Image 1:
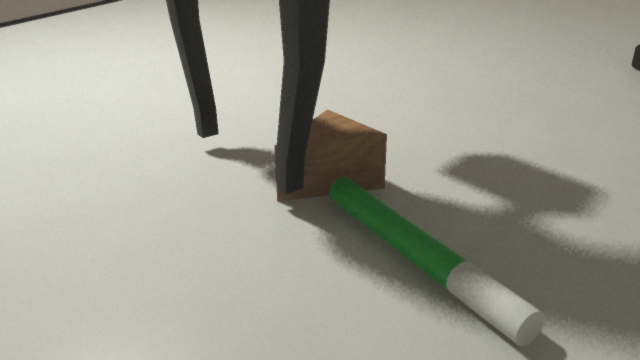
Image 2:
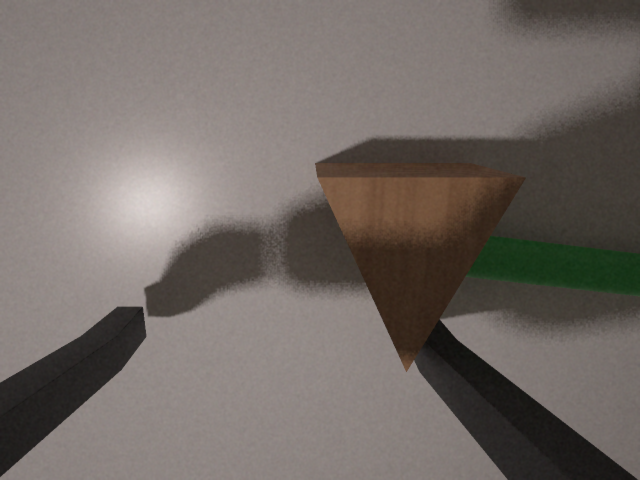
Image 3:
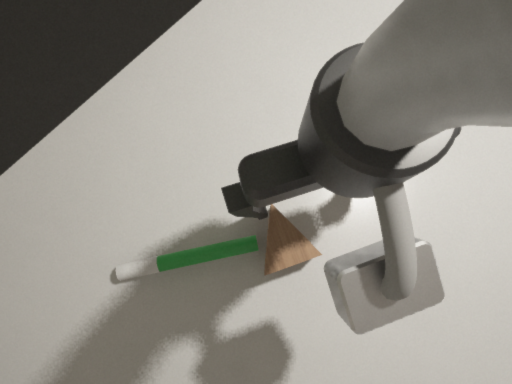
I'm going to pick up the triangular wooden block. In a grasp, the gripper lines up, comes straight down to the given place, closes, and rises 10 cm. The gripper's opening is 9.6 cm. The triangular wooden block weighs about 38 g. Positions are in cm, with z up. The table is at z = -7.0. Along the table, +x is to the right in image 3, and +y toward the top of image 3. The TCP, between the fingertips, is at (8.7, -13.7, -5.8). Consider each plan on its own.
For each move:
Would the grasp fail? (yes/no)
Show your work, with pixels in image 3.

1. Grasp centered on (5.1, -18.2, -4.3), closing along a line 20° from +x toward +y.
Open fingertips: (228, 258) and (322, 223)
Their height above the table: 2.7 cm
Way in: clear.
The fingers overlap it by 0.9 cm from their tips.
Width at the pads: 3.6 cm
Once gripped, the pads press on it about 25° from head-on.
Weight: about 38 g
Center of mass: (284, 244), 0.6 cm horizontally from the middle of where it's gripped
The pads can hold that.
Answer: no

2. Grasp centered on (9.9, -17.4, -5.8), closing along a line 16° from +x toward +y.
Open fingertips: (277, 246) and (368, 220)
Their height above the table: 1.2 cm
Way in: a finger hits the triangular wooden block at (271, 253).
Answer: yes
